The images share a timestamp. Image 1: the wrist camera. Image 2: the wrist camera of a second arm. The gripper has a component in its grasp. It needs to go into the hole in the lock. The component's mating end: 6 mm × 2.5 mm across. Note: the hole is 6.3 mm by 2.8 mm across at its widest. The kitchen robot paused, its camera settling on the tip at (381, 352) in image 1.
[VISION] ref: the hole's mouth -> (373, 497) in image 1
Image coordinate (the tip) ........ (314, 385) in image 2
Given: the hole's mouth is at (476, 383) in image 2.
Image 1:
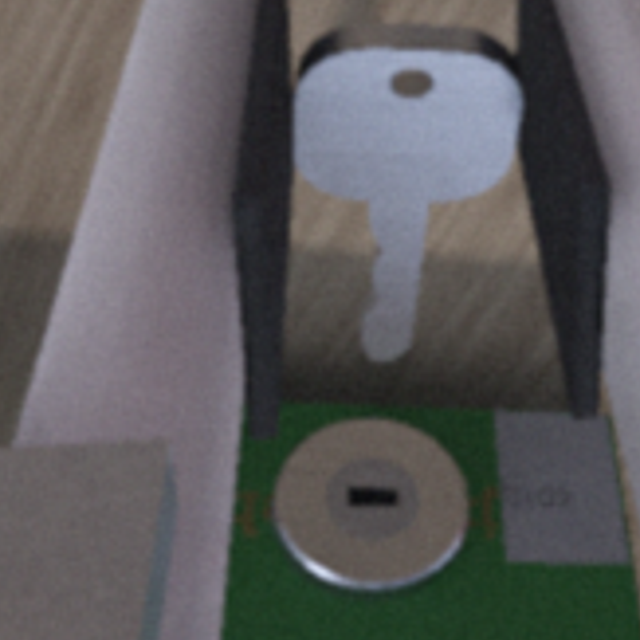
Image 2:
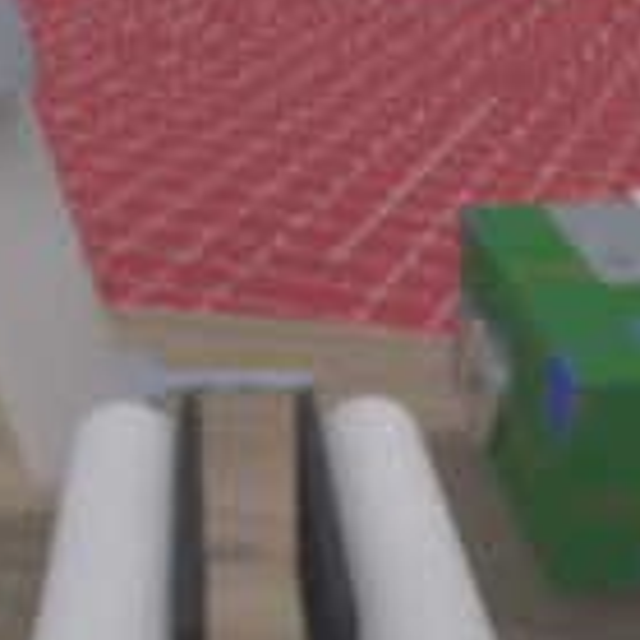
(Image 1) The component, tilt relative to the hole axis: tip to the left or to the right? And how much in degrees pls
Right, 2 degrees
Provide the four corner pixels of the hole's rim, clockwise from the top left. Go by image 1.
(348, 487), (397, 488), (398, 507), (347, 506)
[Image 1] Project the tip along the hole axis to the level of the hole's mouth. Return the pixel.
(350, 517)
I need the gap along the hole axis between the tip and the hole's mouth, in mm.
31.8 mm
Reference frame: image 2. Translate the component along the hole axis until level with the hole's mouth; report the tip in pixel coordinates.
(480, 376)
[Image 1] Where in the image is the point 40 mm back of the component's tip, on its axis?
(407, 108)
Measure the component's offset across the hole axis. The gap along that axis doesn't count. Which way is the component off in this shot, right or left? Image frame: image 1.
It's off to the left.
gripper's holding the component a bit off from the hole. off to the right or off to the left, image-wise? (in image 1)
to the left
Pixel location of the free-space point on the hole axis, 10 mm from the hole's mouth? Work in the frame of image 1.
(382, 449)
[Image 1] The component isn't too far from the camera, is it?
No, it isn't.
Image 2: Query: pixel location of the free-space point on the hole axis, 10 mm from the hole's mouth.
(425, 386)
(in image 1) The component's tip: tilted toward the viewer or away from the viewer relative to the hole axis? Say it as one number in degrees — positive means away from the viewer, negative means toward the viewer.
+6
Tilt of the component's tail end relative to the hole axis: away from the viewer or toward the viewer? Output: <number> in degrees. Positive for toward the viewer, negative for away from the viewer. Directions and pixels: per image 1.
+6
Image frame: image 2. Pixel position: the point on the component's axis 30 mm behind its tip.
(152, 385)
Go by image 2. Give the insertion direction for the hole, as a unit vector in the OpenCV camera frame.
[0.98, -0.07, 0.17]
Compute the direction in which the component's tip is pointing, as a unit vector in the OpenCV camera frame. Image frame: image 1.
[-0.14, 0.72, 0.68]
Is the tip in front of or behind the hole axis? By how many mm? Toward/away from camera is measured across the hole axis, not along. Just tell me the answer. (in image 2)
In front, 3.9 mm
